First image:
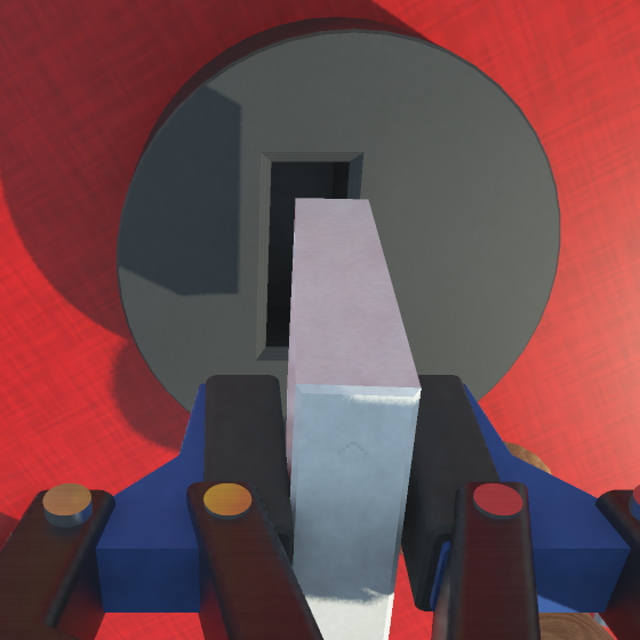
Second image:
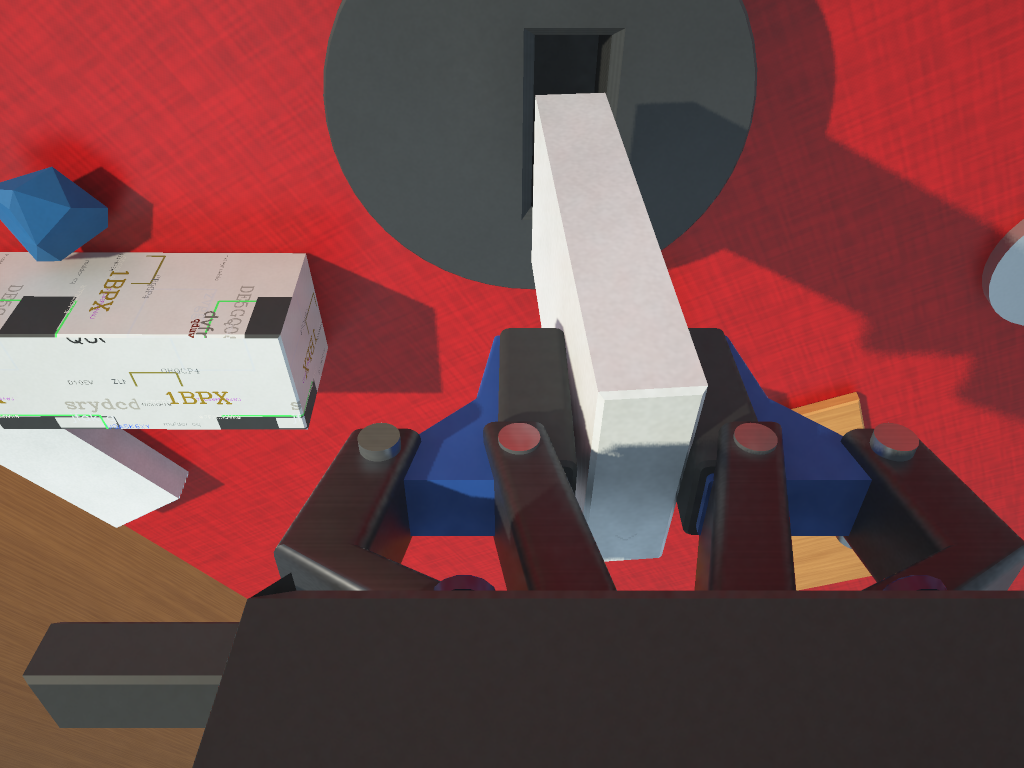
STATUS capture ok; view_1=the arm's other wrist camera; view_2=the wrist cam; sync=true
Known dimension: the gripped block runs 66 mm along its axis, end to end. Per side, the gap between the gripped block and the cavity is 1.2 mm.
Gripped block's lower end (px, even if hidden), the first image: (325, 297)
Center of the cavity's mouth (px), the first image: (306, 262)
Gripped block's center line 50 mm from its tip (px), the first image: (338, 452)
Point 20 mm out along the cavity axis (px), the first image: (317, 303)
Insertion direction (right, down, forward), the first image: [0.00, -0.50, 0.86]
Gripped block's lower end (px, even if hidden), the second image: (564, 182)
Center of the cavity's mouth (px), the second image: (568, 133)
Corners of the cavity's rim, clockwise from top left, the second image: (535, 39), (613, 39), (596, 211), (531, 211)
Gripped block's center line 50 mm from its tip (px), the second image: (611, 388)
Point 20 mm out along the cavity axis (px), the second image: (574, 189)
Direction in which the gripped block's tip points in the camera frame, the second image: [-0.08, -0.72, 0.69]
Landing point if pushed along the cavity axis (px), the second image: (560, 133)
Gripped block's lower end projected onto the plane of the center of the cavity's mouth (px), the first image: (315, 262)
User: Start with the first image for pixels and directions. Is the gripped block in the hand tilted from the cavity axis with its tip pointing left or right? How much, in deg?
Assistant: Right, 4.1 degrees
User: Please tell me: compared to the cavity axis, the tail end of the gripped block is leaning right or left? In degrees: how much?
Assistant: Left, 4.1 degrees
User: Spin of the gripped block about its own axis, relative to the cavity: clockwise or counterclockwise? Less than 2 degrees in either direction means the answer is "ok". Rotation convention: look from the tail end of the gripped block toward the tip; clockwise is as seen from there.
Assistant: ok
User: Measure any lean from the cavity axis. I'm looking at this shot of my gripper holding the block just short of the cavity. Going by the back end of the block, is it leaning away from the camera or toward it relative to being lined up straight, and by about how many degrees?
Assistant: Toward the camera, 1.5°
